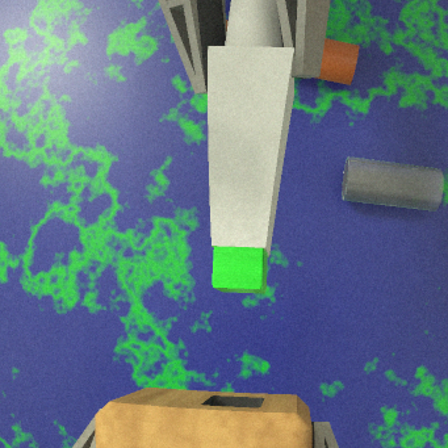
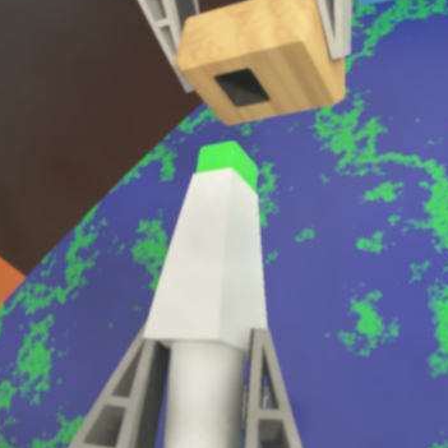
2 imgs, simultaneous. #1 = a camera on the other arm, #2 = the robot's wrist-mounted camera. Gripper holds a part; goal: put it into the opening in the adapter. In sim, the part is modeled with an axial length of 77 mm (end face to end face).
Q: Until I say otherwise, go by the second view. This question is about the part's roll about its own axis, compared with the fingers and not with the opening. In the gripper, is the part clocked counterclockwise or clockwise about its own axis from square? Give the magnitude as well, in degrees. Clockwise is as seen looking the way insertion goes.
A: 22° counterclockwise
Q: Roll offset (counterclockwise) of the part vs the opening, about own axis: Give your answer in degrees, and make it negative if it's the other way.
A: 0
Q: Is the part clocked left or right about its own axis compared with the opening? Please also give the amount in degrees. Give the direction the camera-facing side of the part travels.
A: 0°
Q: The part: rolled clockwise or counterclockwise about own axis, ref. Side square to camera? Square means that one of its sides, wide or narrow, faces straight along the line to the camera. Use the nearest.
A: counterclockwise
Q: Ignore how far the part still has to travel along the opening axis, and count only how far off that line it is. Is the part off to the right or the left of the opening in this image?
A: The left
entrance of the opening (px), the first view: (234, 401)
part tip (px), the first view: (240, 290)
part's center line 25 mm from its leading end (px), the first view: (247, 157)
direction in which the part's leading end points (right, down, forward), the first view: [-0.02, 0.98, -0.17]
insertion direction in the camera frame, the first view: [-0.02, 0.98, -0.17]
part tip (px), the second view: (229, 157)
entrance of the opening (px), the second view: (242, 88)
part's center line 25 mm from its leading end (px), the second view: (217, 263)
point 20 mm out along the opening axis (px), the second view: (233, 157)
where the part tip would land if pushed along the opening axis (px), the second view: (239, 88)
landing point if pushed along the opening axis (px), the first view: (237, 401)
